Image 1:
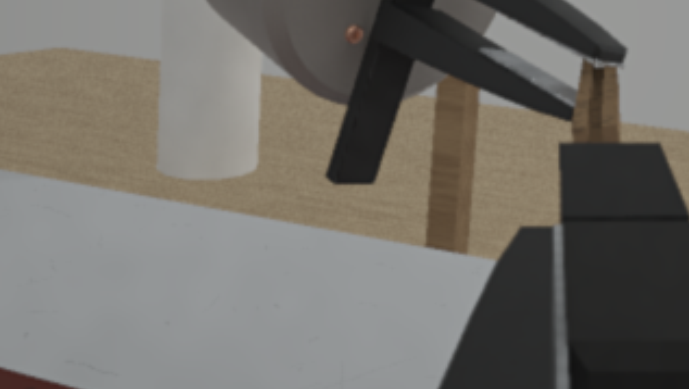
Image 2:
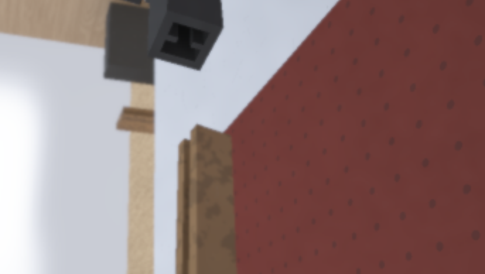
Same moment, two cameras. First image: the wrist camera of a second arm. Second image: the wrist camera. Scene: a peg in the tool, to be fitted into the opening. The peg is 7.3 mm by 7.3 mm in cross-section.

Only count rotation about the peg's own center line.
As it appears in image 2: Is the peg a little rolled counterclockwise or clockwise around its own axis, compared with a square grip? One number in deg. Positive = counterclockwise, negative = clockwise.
-26
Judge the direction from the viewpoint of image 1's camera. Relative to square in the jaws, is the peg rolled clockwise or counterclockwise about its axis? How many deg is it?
counterclockwise, 26 degrees
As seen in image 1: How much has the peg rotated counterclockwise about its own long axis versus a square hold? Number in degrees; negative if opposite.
26
